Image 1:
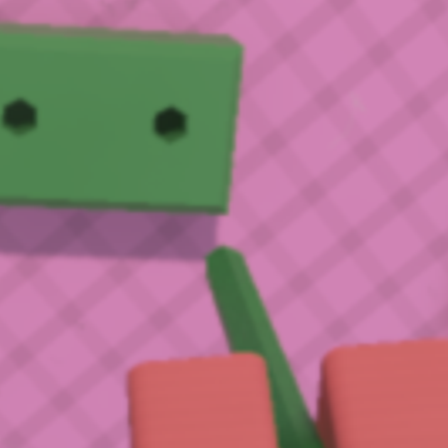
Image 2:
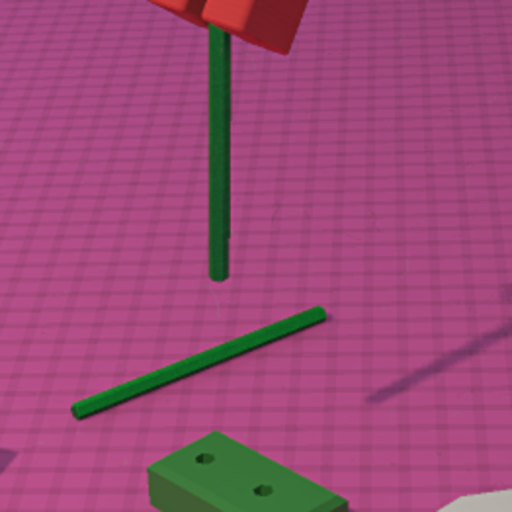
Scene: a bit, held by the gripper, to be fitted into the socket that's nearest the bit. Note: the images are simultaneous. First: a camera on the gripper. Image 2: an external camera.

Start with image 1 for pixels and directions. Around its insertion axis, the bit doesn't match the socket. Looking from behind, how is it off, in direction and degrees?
Counter-clockwise by 8.2°
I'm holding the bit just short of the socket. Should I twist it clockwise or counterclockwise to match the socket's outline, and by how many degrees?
Clockwise, 8.2 degrees.
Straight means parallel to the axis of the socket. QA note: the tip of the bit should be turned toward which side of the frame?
Left
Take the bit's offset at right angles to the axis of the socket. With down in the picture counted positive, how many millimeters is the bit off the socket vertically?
6.9 mm
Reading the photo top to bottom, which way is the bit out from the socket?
Toward the bottom
